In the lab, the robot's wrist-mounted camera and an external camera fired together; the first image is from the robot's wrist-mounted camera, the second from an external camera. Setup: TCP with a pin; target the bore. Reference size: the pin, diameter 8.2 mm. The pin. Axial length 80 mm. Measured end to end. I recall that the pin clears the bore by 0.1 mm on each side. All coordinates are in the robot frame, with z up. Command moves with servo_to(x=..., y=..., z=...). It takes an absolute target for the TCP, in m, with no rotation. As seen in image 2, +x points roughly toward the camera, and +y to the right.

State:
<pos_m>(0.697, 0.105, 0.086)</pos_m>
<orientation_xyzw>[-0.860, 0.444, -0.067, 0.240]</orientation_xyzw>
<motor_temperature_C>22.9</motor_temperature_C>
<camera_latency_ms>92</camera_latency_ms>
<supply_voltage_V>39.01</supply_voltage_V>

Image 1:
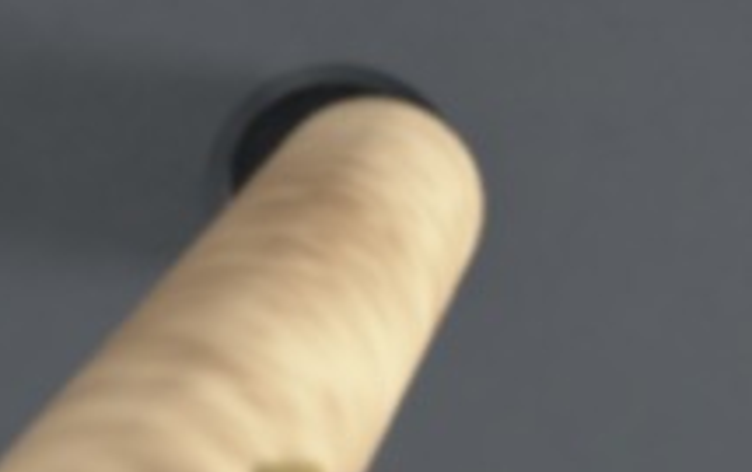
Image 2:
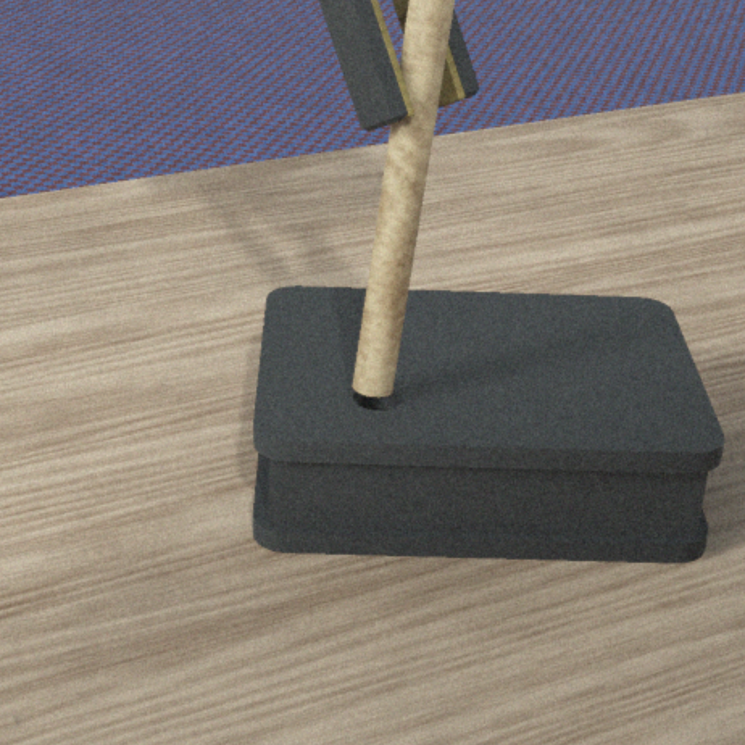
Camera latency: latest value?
92 ms

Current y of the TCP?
0.105 m

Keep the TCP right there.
servo_to(x=0.697, y=0.105, z=0.086)
